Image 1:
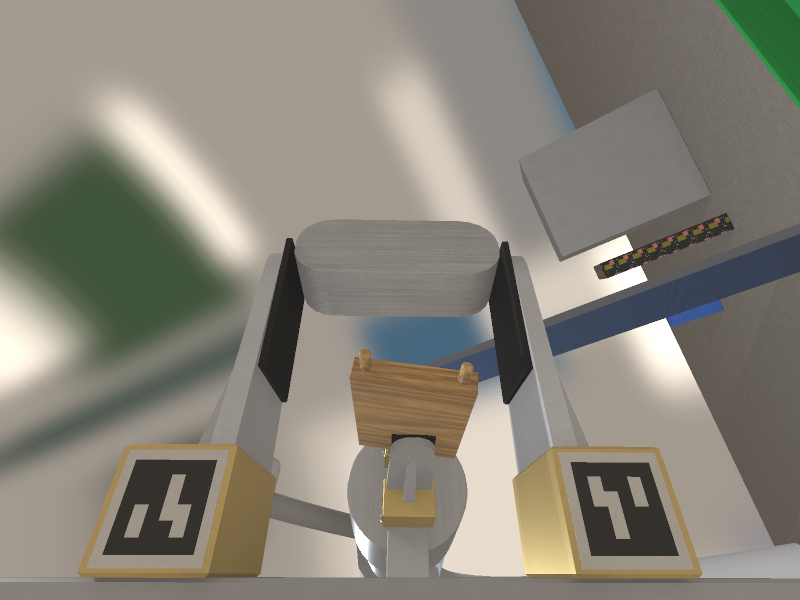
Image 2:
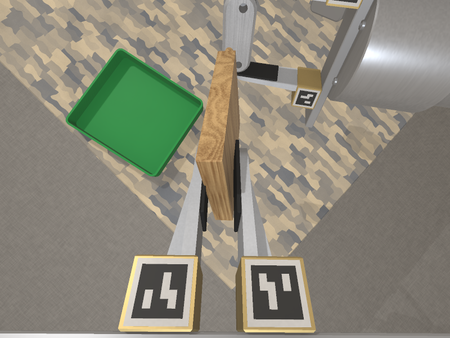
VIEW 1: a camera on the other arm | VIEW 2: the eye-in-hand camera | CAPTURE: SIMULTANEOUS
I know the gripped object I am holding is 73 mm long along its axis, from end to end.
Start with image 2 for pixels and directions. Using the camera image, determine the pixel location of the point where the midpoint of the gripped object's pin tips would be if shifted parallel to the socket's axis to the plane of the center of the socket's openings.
(232, 49)
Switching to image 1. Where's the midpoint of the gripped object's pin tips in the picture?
(415, 359)
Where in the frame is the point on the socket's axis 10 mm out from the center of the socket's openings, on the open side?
(396, 322)
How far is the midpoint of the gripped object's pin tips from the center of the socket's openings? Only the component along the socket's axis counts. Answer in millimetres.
34 mm
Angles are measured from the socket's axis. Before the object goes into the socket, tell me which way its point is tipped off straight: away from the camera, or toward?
Toward
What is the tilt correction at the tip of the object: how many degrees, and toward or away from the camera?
4° away from the camera
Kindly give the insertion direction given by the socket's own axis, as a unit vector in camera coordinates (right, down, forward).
[0.02, -0.70, -0.71]
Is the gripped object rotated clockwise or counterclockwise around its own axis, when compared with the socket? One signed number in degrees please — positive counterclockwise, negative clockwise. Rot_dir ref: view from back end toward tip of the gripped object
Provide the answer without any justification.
+8
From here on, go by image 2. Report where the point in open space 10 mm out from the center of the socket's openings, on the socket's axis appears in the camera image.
(240, 47)
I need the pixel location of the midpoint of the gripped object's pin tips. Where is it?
(231, 81)
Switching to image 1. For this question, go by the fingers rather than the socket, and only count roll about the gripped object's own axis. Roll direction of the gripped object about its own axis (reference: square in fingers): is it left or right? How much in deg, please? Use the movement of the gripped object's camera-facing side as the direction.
7° left
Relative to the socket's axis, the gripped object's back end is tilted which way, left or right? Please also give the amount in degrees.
1° left
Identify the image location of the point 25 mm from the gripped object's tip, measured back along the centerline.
(412, 394)
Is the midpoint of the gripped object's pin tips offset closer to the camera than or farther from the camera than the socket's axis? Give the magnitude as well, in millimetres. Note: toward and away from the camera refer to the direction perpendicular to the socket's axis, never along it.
5 mm farther
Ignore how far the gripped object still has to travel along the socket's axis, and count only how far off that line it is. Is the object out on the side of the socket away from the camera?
Yes
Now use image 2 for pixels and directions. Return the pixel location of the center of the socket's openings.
(240, 39)
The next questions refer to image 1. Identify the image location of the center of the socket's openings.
(397, 297)
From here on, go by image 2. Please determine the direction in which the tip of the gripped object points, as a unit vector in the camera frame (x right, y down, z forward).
[0.08, -0.81, 0.58]
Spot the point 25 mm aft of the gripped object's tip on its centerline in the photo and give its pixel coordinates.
(228, 110)
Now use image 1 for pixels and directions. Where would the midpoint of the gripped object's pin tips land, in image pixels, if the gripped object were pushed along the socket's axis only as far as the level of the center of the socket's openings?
(421, 284)
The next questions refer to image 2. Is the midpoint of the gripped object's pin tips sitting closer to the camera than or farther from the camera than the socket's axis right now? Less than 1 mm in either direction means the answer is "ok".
Farther
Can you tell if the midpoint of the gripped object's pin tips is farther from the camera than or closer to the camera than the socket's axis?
Farther
